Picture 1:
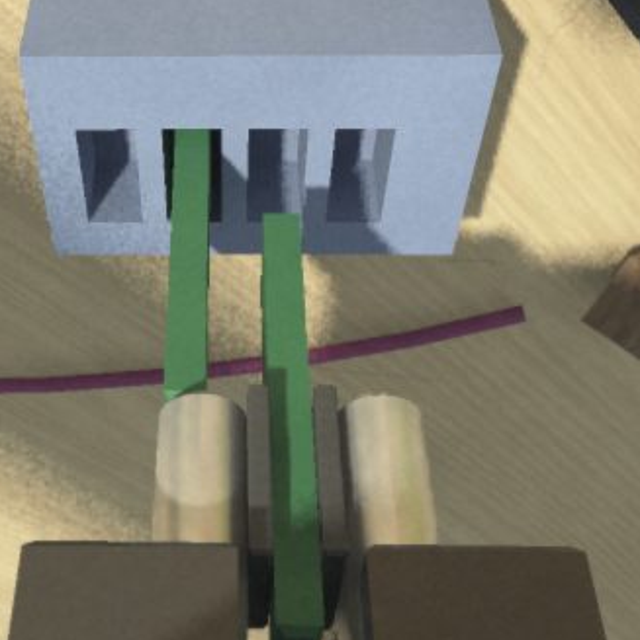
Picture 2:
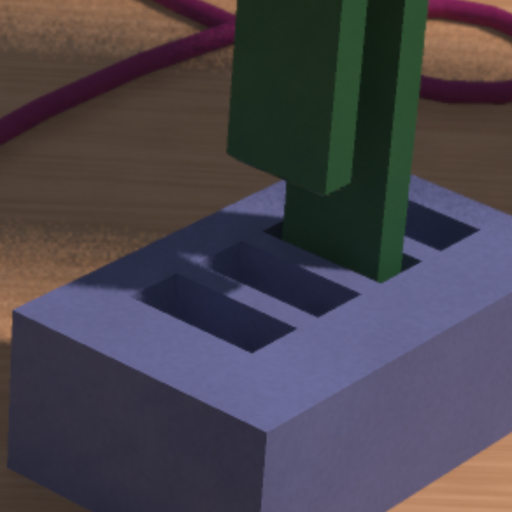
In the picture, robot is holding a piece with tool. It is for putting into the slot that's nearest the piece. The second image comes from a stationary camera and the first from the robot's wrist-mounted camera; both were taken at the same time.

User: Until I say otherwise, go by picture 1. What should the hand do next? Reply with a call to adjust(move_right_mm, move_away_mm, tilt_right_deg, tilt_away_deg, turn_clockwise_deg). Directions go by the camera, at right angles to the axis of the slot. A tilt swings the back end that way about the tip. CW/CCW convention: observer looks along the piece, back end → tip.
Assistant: adjust(0.0, 0.0, 0, 0, 0)
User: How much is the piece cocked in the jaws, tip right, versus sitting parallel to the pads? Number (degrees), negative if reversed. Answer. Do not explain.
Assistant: 0
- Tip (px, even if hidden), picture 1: (278, 246)
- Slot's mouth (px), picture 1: (275, 177)
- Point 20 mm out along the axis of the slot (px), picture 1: (280, 286)
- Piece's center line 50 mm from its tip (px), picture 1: (294, 608)
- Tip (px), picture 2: (287, 174)
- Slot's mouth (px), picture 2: (279, 278)
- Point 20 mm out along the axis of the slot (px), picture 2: (292, 119)
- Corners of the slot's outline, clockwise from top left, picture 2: (197, 263), (242, 240), (361, 294), (318, 317)
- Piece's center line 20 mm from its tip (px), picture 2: (301, 9)
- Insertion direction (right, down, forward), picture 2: [-0.09, 0.87, 0.48]
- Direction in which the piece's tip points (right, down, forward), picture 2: [-0.09, 0.87, 0.48]
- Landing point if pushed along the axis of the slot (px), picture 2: (279, 278)
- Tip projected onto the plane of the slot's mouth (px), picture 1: (275, 178)
